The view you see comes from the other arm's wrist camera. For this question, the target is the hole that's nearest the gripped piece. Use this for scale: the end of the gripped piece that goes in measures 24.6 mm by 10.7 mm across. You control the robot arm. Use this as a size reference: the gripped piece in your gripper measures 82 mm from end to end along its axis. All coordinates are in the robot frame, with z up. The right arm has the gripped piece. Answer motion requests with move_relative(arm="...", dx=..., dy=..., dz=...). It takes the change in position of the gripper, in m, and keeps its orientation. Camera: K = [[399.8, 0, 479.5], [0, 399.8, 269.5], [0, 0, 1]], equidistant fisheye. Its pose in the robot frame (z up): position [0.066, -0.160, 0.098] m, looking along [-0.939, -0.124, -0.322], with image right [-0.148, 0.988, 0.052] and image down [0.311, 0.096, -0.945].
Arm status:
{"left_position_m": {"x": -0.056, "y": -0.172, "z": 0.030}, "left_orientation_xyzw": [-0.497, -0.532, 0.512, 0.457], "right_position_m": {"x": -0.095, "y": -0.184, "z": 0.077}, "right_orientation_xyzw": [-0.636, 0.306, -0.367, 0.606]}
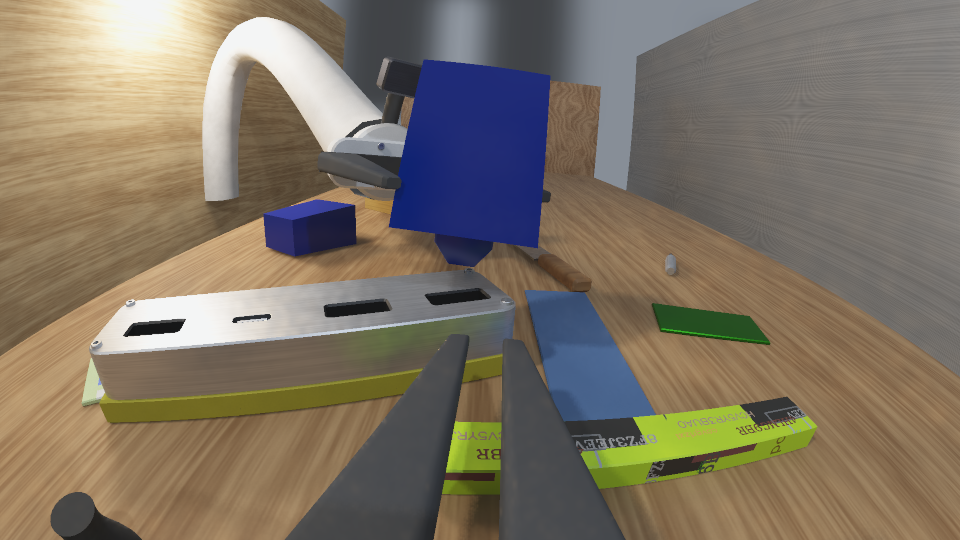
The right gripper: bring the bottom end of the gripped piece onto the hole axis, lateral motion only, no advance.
move_relative(arm="right", dx=0.008, dy=0.000, dz=0.000)

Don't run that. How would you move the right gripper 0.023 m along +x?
move_relative(arm="right", dx=0.023, dy=0.000, dz=0.000)
